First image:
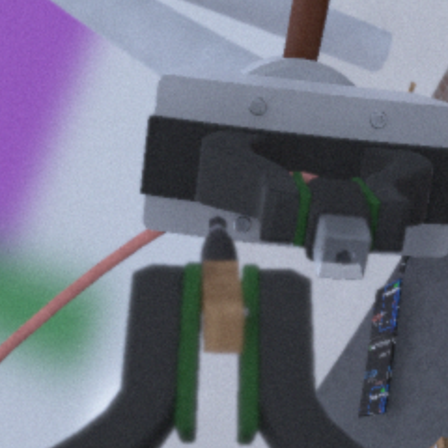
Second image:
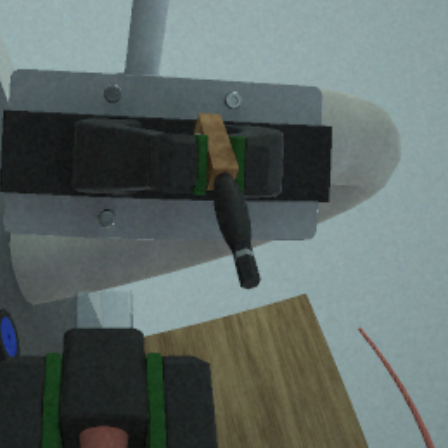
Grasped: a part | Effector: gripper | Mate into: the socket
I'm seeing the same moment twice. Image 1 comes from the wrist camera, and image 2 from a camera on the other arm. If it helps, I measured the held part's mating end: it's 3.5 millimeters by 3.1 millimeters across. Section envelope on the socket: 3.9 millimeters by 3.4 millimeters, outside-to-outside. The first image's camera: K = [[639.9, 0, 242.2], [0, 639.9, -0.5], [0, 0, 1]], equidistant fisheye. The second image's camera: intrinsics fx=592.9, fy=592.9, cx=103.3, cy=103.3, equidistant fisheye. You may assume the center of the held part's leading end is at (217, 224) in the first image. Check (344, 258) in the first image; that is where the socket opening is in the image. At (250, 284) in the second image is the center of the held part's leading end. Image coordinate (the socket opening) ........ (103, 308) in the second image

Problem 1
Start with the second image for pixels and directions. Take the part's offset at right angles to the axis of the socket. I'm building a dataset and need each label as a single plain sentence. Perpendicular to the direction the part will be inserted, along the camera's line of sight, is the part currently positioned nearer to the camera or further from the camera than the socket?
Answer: It is positioned nearer to the camera.
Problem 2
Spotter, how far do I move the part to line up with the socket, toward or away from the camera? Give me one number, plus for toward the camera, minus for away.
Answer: -0.9 mm
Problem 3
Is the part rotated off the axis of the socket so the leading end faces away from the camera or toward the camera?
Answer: away
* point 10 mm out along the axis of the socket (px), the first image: (351, 287)
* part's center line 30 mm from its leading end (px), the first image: (221, 298)
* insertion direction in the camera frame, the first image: [0.02, -0.13, 0.99]
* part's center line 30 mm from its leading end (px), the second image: (216, 156)
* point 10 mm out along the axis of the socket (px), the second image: (103, 264)
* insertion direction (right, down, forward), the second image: [0.00, 0.52, -0.86]
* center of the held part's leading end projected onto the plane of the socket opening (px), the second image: (251, 285)
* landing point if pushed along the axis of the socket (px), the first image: (217, 223)
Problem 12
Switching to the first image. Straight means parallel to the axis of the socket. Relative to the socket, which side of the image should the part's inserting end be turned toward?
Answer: Right
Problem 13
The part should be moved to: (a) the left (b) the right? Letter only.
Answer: b
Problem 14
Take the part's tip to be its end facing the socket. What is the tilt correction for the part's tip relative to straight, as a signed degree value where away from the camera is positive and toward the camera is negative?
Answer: -6.9°
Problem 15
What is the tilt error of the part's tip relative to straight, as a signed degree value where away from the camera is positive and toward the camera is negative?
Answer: +6.9°
